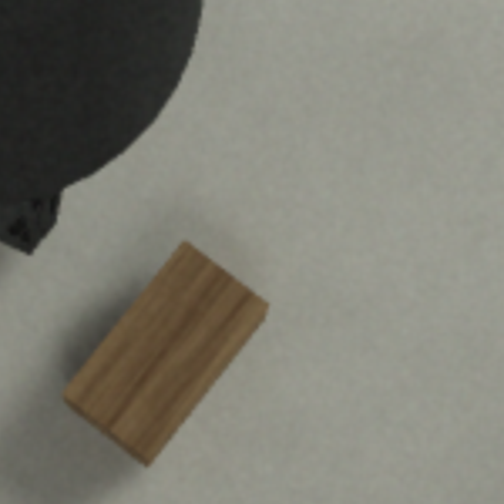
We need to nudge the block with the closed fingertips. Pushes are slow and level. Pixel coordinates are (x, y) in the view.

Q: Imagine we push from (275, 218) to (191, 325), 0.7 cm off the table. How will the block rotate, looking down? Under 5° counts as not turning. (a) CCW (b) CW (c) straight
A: c

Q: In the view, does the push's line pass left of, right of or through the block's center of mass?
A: Through it

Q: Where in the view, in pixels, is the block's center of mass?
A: (165, 355)

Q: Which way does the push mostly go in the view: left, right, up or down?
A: down
